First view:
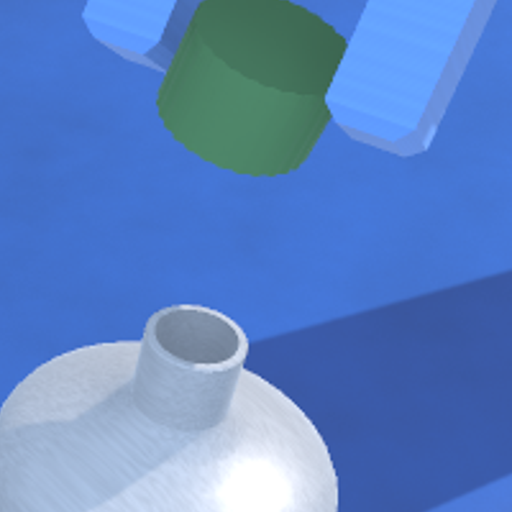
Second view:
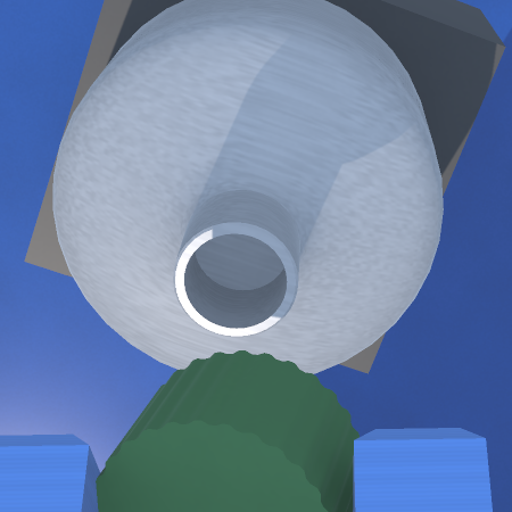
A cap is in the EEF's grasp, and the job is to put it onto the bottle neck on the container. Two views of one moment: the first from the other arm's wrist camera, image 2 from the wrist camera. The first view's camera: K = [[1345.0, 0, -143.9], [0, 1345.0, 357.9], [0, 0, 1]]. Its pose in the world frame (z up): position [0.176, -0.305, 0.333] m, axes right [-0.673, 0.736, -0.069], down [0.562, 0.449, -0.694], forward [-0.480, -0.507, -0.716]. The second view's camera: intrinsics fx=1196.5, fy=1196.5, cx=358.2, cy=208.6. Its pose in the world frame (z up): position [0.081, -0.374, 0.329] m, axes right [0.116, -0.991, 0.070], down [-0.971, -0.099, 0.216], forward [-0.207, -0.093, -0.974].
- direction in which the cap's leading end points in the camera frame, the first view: [-0.20, 0.64, 0.74]
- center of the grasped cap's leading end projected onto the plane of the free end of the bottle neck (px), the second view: (268, 308)
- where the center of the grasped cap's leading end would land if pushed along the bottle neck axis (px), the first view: (182, 313)
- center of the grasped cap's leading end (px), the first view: (232, 122)
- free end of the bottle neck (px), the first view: (196, 336)
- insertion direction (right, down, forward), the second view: [-0.02, -0.33, 0.94]
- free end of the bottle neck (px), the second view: (235, 281)
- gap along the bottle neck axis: 35 mm

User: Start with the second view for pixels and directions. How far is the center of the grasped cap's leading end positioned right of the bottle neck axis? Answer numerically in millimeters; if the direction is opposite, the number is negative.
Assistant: +5

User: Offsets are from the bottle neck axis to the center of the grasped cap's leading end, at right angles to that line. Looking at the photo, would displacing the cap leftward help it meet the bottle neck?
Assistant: Yes

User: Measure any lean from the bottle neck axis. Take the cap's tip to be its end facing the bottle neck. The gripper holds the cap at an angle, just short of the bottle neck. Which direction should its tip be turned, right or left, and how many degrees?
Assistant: Left, 11.6 degrees
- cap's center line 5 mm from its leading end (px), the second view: (238, 480)
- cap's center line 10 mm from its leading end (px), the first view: (263, 64)
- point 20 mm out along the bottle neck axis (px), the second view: (222, 353)
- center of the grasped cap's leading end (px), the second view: (252, 453)

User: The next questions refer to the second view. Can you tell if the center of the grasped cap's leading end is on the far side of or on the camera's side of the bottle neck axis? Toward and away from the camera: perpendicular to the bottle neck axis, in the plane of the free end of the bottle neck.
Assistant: far side
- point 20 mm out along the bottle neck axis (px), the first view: (225, 231)

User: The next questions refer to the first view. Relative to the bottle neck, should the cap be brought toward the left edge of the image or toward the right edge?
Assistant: It should be brought toward the right edge.

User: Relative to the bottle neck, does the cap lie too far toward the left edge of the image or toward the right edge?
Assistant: It lies too far toward the left edge.
